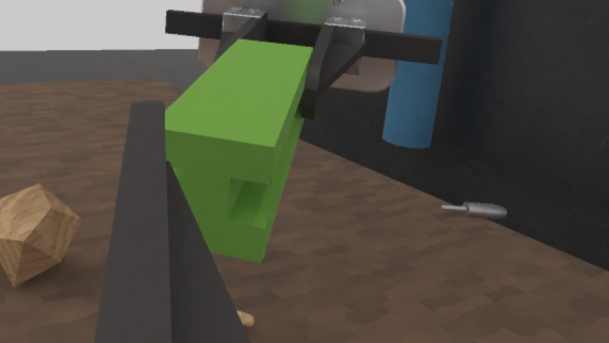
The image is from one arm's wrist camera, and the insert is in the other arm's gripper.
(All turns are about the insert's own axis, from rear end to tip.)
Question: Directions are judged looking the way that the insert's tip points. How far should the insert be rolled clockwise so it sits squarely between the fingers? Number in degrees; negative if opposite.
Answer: 0

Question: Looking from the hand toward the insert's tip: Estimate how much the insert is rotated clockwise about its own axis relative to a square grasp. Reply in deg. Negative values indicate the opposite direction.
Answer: 0

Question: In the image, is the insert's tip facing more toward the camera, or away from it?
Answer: Toward
